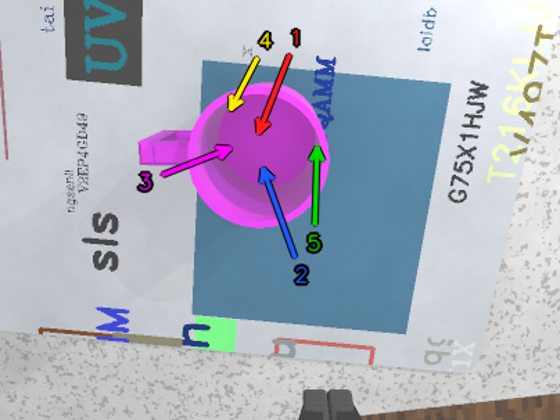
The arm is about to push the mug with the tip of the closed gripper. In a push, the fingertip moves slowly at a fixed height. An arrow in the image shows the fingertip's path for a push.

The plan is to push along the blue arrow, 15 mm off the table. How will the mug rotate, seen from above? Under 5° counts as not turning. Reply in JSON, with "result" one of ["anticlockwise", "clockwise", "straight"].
{"result": "straight"}
